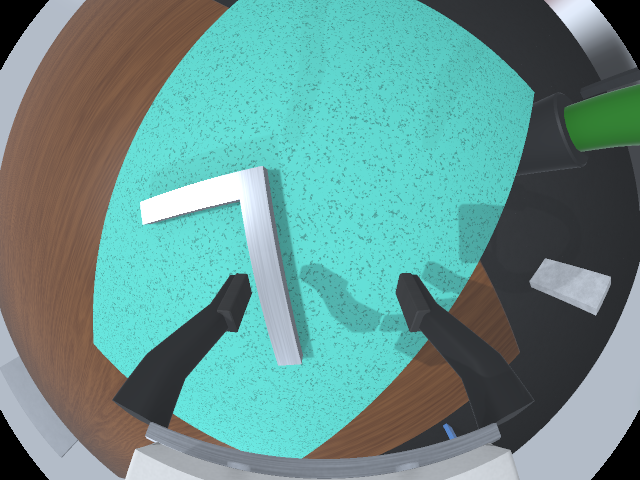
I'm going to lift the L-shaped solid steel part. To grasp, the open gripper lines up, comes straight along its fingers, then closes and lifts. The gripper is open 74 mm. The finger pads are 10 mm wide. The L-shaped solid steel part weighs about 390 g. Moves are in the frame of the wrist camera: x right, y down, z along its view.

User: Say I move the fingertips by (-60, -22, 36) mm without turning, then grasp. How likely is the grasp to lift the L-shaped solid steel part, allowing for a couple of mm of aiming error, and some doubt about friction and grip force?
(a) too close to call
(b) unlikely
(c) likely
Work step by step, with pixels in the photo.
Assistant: Open fingertips: (188, 240) and (286, 240)
Their height above the table: 6 mm
Way in: clear.
The fingers overlap it by 8 mm from their tips.
Width at the pads: 19 mm
Once gripped, the pads press on it head-on.
Weight: about 390 g
Center of mass: (234, 244)
The pads can hold that.
Answer: c
